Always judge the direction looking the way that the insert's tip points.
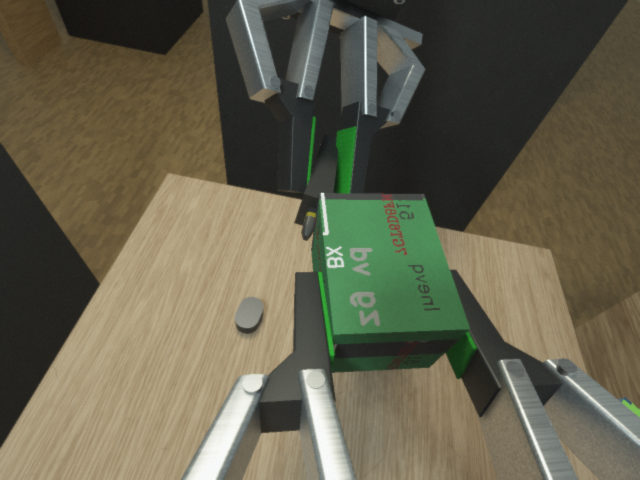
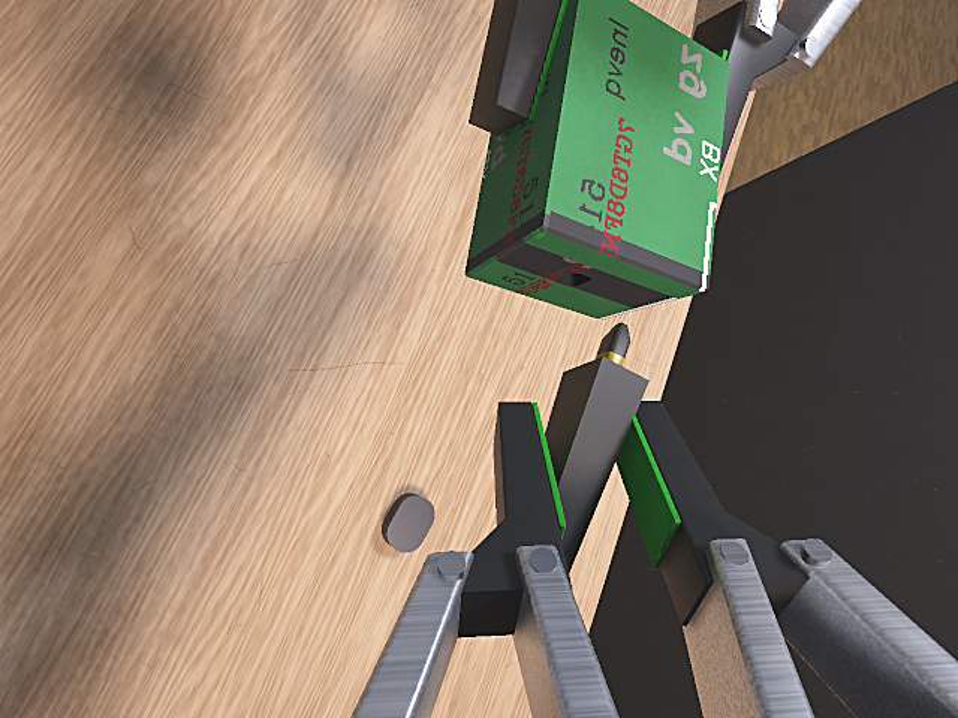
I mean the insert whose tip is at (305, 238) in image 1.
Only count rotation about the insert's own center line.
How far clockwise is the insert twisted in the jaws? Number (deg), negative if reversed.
+12
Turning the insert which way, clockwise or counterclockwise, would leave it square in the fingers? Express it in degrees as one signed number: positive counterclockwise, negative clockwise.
+12
